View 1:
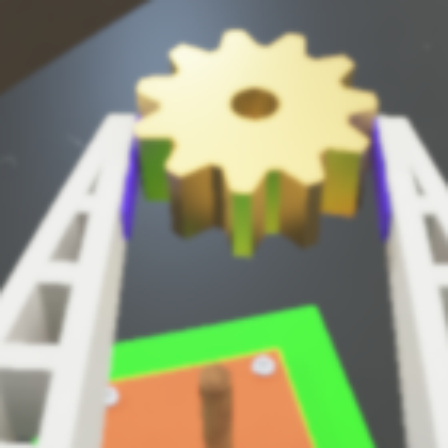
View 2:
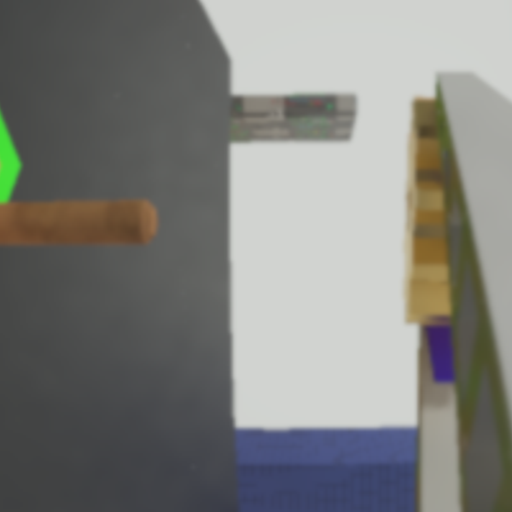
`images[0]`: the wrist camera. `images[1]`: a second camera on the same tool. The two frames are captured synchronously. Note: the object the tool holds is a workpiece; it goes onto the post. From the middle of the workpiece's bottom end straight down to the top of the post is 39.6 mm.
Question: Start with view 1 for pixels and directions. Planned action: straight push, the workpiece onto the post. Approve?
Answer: No. Swing the workpiece's back end 4 deg further from the camera, pivoting on its leading end. Move the workpiece 7.7 mm to the left and 13.0 mm nearer to the camera. Then slide it straight on.

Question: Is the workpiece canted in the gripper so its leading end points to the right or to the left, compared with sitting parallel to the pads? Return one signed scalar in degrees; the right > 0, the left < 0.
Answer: 0

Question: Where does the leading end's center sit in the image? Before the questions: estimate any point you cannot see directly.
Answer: (254, 168)

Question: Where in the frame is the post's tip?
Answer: (215, 373)

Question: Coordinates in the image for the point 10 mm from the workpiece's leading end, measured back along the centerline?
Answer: (254, 124)

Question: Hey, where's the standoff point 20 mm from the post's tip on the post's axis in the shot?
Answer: (211, 304)

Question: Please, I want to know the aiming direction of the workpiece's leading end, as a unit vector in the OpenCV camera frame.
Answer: [0.00, 0.72, 0.70]

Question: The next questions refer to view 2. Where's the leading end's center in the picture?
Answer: (409, 210)

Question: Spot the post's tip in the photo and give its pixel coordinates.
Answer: (153, 221)

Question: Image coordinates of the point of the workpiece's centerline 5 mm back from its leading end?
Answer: (438, 211)

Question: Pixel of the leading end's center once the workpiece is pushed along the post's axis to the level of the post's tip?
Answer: (174, 212)

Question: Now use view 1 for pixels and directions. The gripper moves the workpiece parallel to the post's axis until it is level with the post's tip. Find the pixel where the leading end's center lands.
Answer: (253, 320)

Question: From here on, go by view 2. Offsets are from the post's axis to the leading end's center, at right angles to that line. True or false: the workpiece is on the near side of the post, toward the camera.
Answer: False

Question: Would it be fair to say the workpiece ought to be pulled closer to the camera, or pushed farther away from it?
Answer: pulled
